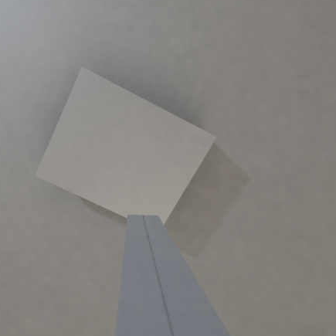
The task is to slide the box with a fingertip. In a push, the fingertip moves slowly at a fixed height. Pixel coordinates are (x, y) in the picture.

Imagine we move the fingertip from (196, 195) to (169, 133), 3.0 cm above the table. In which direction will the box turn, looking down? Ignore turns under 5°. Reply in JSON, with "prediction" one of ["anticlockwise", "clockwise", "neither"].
{"prediction": "anticlockwise"}
